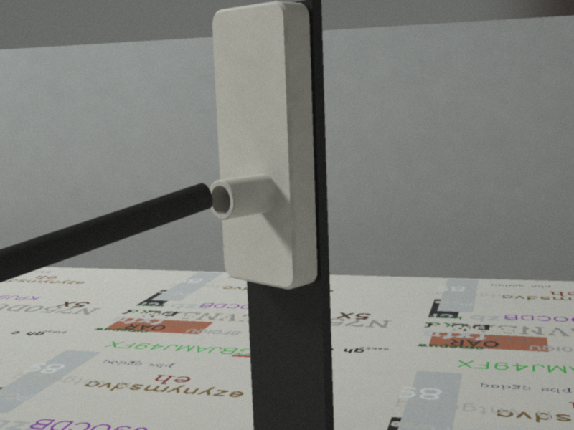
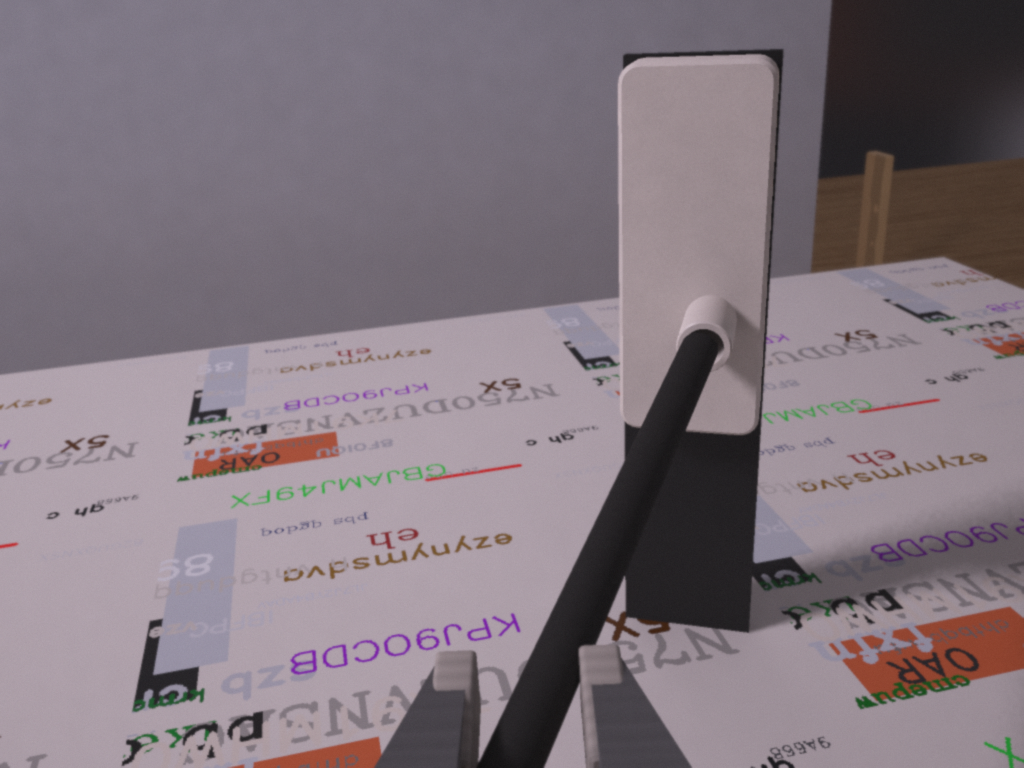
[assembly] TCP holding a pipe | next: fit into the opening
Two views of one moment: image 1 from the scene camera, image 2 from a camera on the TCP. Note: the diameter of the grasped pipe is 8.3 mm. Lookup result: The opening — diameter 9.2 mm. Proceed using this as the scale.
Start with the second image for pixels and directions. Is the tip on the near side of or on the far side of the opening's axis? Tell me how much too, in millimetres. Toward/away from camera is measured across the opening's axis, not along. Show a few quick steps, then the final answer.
The second image: tip at (699, 348), opening at (703, 347)
The first image: tip at (205, 195), opening at (220, 200)
Let g be the gap along the axis, d the offset away from the second image's camera, and s the offset to the right in the second image
s ≈ -0.8 mm
In the second image it looks 0.4 mm out along the axis: 0.37 g + 0.93 d = 0.4
In the first image it looks 4.5 mm out along the axis: 0.76 g + 0.23 d - 0.6 s = 4.5
Solving: g = 5.9 mm, d = -1.9 mm
Final answer: 1.9 mm to the near side

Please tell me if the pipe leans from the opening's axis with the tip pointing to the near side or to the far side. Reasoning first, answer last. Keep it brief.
Tip at (699, 348)
50 mm back along its center line: (636, 489)
If it were straight, that would be at (673, 452)
The difference has a component of 49.3 px to the far side
At about 4.85 px/mm, that's 49.3 / 4.85 = 10.2 mm
Its rear end leans asin(10.2 / 50) = 12° that way, so its tip points to the near side
Final answer: Near side

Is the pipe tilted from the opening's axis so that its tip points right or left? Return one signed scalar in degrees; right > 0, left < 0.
6

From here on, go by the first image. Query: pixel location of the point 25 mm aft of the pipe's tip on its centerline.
(133, 220)

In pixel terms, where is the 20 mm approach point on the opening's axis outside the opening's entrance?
(169, 208)

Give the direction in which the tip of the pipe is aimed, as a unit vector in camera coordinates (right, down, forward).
[0.77, -0.30, 0.56]

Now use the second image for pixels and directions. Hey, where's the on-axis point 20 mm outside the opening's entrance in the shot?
(695, 382)

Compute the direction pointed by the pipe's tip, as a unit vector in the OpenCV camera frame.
[0.38, -0.54, 0.75]

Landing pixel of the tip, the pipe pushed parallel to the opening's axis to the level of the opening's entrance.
(702, 339)

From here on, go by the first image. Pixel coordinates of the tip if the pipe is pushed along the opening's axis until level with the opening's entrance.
(219, 193)

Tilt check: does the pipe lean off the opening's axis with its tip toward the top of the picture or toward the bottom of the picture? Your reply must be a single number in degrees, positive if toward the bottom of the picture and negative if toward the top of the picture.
-9
